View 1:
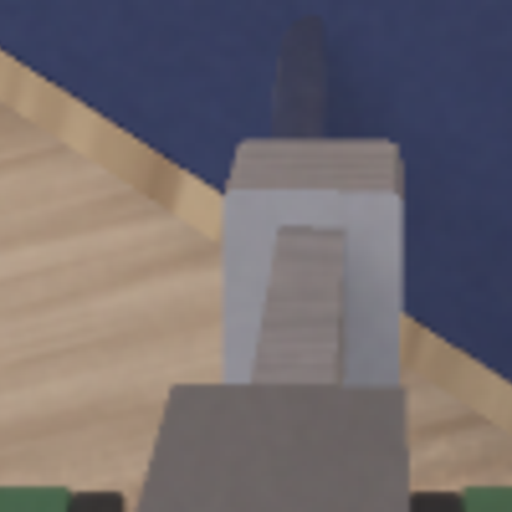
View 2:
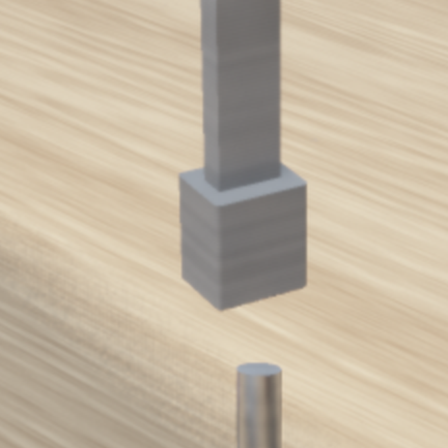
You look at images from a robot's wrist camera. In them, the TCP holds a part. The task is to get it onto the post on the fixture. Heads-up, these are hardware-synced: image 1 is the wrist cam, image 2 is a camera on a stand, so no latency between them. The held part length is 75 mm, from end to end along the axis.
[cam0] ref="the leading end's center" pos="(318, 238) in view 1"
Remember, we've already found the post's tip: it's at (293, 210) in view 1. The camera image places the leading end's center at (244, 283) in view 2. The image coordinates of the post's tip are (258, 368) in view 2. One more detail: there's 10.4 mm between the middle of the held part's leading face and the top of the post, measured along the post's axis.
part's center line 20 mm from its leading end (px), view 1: (307, 335)
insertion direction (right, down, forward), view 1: [0.02, -0.16, 0.99]
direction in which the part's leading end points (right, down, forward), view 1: [0.05, -0.14, 0.99]
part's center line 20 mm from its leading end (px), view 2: (242, 117)
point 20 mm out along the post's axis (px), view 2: (258, 208)
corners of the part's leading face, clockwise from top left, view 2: (179, 278), (268, 254), (309, 288), (218, 313)
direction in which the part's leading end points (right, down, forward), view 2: [-0.05, 0.87, 0.50]
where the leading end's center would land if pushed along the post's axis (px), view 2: (244, 365)
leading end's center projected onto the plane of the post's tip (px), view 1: (318, 194)
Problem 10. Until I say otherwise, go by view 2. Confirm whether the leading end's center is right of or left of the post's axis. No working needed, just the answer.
left
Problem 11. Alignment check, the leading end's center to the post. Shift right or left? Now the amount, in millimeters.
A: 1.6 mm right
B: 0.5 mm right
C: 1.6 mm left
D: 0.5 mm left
A
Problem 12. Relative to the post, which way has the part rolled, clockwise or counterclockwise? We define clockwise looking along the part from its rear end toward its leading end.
counterclockwise
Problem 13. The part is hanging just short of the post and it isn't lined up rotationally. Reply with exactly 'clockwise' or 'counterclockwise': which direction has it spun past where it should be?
counterclockwise
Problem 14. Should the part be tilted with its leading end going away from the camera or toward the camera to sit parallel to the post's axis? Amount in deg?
toward, 2°
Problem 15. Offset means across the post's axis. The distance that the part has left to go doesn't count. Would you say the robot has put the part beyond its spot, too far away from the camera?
Yes
